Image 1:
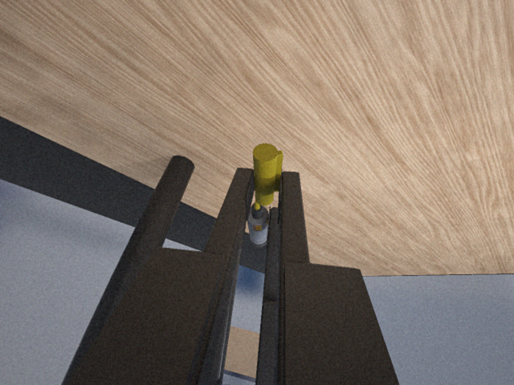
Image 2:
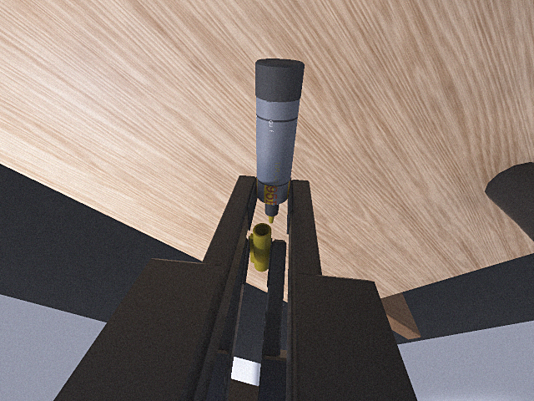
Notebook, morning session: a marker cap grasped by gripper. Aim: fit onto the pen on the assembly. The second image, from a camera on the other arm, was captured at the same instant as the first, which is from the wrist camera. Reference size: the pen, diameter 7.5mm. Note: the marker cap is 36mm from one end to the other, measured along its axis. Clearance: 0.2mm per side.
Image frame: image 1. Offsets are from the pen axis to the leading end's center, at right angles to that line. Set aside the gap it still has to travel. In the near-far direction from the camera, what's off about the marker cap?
It's too near the camera.
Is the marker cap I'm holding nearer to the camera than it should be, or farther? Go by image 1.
It's nearer than it should be.
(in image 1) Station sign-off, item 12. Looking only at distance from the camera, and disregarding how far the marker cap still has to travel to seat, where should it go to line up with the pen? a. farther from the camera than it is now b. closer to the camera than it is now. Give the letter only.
a
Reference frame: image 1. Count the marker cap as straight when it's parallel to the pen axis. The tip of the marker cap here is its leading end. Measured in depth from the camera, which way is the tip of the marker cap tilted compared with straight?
Toward the camera
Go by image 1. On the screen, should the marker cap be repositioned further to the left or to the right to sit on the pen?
It should be repositioned further to the left.
